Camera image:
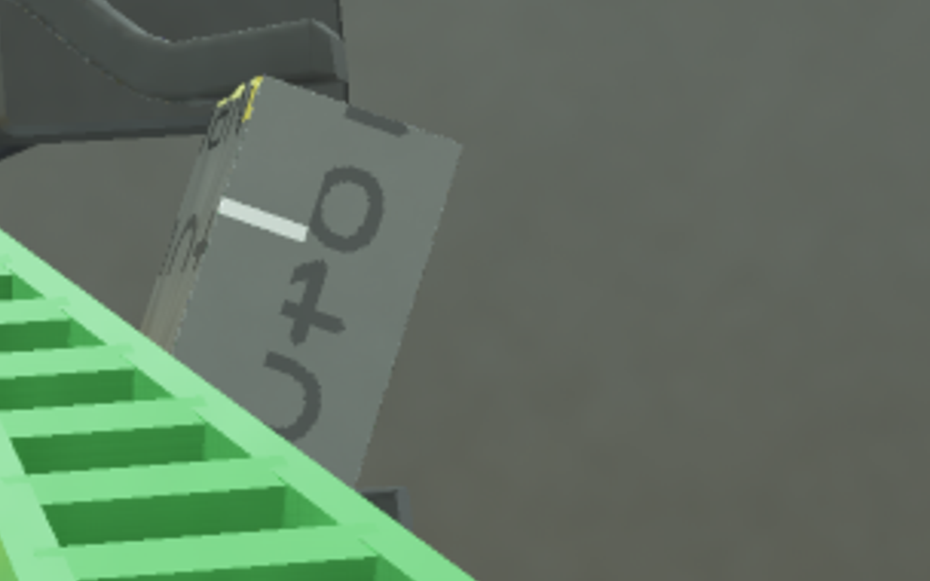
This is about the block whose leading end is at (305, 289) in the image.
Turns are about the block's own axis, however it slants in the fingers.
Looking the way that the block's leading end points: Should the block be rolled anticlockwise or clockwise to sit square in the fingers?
Clockwise
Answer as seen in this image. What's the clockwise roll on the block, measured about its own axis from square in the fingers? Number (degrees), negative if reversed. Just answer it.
26
